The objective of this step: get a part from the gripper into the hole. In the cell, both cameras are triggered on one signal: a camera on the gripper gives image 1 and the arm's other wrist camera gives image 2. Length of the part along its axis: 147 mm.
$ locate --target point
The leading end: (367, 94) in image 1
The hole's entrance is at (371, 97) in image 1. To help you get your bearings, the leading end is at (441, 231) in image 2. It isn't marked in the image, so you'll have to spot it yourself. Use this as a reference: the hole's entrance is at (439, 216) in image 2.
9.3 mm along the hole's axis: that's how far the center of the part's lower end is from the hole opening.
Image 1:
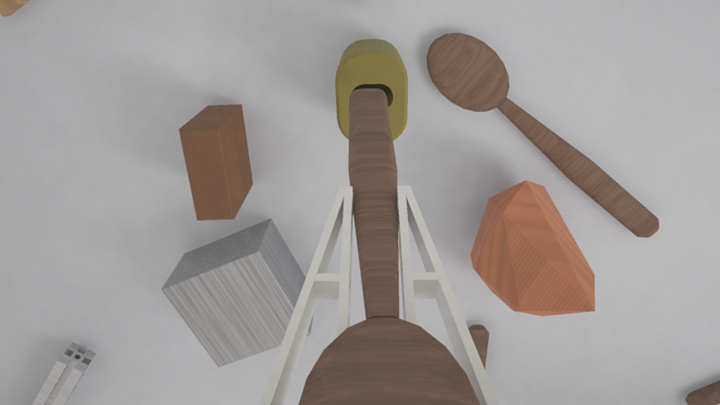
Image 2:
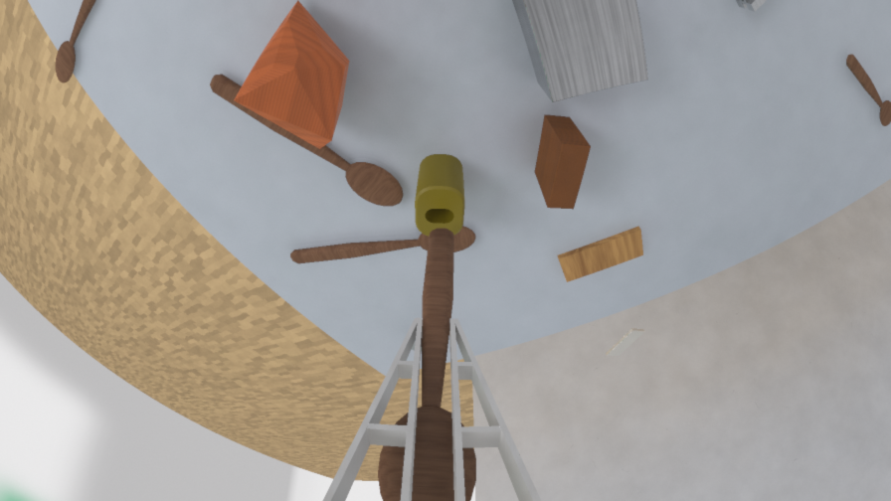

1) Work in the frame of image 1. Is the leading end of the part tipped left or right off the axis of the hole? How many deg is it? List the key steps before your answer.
Leading end at (367, 94)
50 mm back along its center line: (372, 164)
If it were straight, that would be at (368, 136)
The difference has a component of 4.4 px right
At about 3.73 px/mm, that's 4.4 / 3.73 = 1.2 mm
Its tail end leans asin(1.2 / 50) = 1° that way, so its leading end points left
So: Left, 1°

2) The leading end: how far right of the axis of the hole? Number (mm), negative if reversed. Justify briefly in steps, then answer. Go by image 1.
Leading end at (367, 94), hole at (371, 97)
Gap along the axis ≈ 9.3 mm
Pushed straight in, it lands at (367, 89)
Its miss has a component of 4.3 px left
Scale that way ≈ 2.66 px/mm
Offset = 4.3 / 2.66 = 1.6 mm
So: -1.6

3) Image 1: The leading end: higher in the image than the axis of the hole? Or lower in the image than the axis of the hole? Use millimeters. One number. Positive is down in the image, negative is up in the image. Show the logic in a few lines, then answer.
Leading end at (367, 94), hole at (371, 97)
Gap along the axis ≈ 9.3 mm
Pushed straight in, it lands at (367, 89)
Its miss has a component of 8.7 px up in the image
Scale that way ≈ 2.66 px/mm
Offset = 8.7 / 2.66 = 3.3 mm
So: -3.3

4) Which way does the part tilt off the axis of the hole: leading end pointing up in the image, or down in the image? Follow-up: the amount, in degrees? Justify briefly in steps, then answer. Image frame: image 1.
Leading end at (367, 94)
50 mm back along its center line: (372, 164)
If it were straight, that would be at (368, 136)
The difference has a component of 28.9 px down in the image
At about 3.54 px/mm, that's 28.9 / 3.54 = 8.2 mm
Its tail end leans asin(8.2 / 50) = 9° that way, so its leading end points up in the image
So: Up, 9°

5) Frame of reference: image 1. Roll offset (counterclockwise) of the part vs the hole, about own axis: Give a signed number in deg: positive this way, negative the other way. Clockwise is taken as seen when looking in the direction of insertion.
0

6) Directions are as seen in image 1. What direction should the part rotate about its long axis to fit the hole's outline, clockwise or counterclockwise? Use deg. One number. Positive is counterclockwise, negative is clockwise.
0
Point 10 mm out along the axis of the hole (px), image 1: (372, 104)
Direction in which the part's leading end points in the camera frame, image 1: [-0.01, -0.57, 0.82]
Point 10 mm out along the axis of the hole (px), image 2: (439, 227)
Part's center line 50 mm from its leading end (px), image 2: (438, 292)
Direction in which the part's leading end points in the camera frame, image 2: [0.03, -0.55, 0.83]
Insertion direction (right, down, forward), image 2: [0.02, -0.68, 0.73]
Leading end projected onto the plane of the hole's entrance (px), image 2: (442, 220)

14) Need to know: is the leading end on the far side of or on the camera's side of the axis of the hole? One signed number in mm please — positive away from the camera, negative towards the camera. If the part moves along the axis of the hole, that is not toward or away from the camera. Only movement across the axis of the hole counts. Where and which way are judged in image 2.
+3.3

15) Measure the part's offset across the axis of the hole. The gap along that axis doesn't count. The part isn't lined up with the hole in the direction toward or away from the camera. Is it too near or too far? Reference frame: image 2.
Too far

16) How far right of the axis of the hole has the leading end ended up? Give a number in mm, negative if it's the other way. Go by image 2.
+1.5
